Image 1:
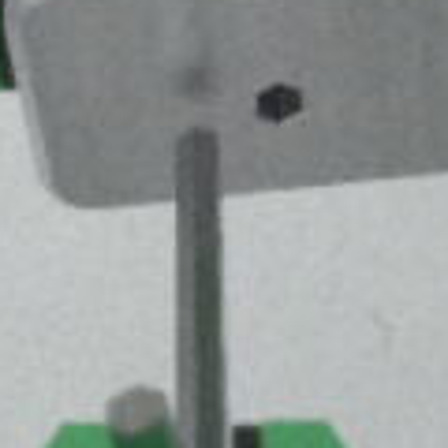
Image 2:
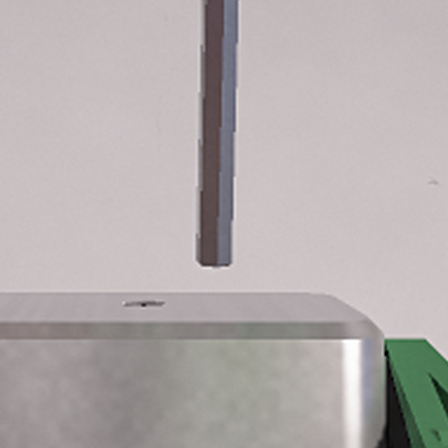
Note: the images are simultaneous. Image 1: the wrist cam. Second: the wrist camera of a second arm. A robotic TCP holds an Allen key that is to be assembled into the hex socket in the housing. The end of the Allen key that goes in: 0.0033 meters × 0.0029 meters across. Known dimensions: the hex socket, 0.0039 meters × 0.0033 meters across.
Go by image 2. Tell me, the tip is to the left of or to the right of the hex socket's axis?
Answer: Right
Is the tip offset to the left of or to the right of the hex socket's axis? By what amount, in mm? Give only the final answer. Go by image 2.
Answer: Right, 6 mm
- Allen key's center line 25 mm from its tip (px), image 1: (201, 383)
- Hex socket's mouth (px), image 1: (279, 104)
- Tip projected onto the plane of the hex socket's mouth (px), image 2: (213, 303)
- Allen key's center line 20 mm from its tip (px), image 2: (219, 37)
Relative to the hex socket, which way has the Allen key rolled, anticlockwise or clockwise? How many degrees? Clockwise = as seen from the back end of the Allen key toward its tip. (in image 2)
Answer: Anticlockwise, 7 degrees
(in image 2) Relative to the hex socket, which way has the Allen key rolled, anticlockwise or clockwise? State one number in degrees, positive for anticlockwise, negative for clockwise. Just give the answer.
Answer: 7
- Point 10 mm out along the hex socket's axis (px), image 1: (290, 197)
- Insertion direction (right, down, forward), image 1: [-0.04, -0.63, 0.78]
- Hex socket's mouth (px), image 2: (143, 303)
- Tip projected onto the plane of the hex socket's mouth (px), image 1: (196, 111)
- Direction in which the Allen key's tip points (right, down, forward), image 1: [-0.01, -0.55, 0.84]
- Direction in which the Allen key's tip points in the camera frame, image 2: [-0.02, 1.00, 0.05]
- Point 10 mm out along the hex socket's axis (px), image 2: (143, 189)
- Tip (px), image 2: (213, 264)
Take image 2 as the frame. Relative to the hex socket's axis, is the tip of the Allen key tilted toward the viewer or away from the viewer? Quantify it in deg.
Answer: Away, 6 degrees
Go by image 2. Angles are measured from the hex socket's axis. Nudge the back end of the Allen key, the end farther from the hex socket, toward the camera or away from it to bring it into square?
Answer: Away from it
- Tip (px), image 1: (198, 142)
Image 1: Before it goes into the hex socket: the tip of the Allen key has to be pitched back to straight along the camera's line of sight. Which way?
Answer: Toward the lens
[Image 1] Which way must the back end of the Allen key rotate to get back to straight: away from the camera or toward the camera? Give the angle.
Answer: Away from the camera, 6°
